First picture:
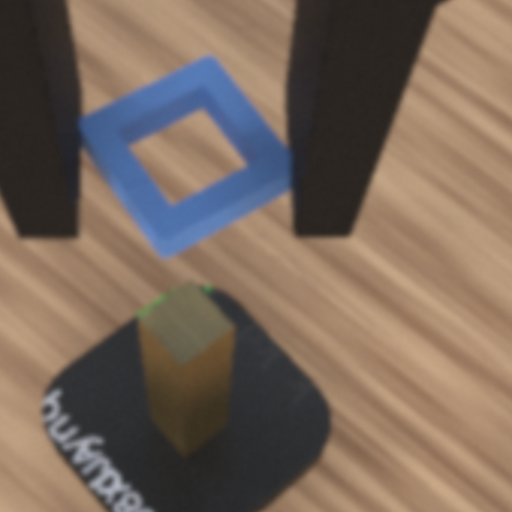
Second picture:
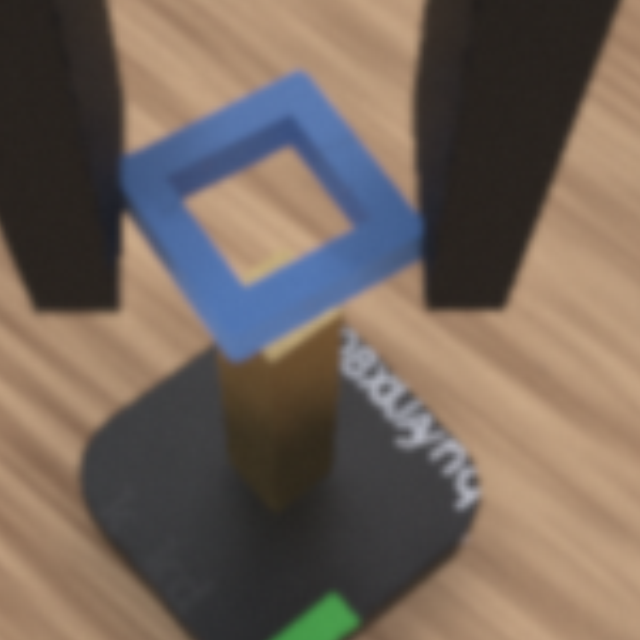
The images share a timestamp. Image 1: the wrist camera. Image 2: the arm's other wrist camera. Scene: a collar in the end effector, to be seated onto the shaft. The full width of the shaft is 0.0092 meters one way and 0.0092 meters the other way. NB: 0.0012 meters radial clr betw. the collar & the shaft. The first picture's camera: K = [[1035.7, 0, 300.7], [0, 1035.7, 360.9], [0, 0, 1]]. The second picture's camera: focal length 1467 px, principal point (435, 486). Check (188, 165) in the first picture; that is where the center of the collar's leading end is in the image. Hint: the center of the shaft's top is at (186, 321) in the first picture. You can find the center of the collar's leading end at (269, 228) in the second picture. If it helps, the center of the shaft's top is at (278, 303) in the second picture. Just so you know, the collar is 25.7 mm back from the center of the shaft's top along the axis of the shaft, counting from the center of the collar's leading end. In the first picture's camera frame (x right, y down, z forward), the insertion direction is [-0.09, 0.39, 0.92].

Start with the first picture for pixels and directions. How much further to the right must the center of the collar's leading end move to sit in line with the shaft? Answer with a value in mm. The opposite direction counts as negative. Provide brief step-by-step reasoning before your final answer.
Leading end at (188, 165), shaft at (186, 321)
Gap along the axis ≈ 25.7 mm
Pushed straight on, it lands at (190, 270)
Its miss has a component of 5.0 px to the right
Scale that way ≈ 7.36 px/mm
Offset = 5.0 / 7.36 = 0.7 mm
So: -0.7
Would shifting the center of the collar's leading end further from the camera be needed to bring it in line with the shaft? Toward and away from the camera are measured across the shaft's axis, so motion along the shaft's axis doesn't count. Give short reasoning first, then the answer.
The first picture: leading end at (188, 165), shaft at (186, 321)
The second picture: leading end at (269, 228), shaft at (278, 303)
Let g be the gap along the axis, d the offset away from the first picture's camera, and s the offset to the right in the first picture
s ≈ 0.7 mm
In the first picture it looks 18.0 mm out along the axis: 0.42 g + 0.91 d - 0.01 s = 18.0
In the second picture it looks 6.1 mm out along the axis: 0.5 g - 0.87 d - 0.01 s = 6.1
Solving: g = 25.9 mm, d = 7.8 mm
So: no
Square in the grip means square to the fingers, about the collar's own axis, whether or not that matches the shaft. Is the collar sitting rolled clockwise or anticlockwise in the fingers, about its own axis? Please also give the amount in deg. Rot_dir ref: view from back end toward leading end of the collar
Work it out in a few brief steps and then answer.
Across its leading end, its midline runs from (119, 201) to (253, 131)
Square in the fingers, that would run from (108, 165) to (267, 165)
So it's rolled about 32° anticlockwise
So: anticlockwise, 32°
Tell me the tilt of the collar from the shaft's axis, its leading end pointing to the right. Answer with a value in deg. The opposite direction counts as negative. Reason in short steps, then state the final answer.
Leading end at (188, 165)
10 mm back along its center line: (187, 113)
If it were straight, that would be at (187, 113)
The difference has a component of 0.0 px to the left
At about 9.44 px/mm, that's 0.0 / 9.44 = 0.0 mm
Its back end leans asin(0.0 / 10) = 0° that way
So: 0
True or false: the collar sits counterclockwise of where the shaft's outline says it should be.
False.
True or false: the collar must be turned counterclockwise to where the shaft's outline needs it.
True
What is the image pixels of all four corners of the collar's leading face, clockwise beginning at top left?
(78, 143), (211, 77), (298, 187), (163, 262)
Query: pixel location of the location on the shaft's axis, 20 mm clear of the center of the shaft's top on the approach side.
(184, 249)
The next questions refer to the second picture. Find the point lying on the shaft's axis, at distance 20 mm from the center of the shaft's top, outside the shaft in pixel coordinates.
(276, 187)
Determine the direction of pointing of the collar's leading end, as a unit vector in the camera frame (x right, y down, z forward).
[-0.09, 0.39, 0.92]
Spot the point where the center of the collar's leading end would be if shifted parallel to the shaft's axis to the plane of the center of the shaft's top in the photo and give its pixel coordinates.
(272, 374)
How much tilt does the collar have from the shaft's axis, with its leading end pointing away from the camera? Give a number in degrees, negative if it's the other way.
0
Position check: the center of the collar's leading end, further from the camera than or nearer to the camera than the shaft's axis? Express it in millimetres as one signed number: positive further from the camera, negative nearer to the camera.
-7.8
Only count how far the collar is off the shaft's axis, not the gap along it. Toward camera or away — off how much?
7.8 mm toward the camera.
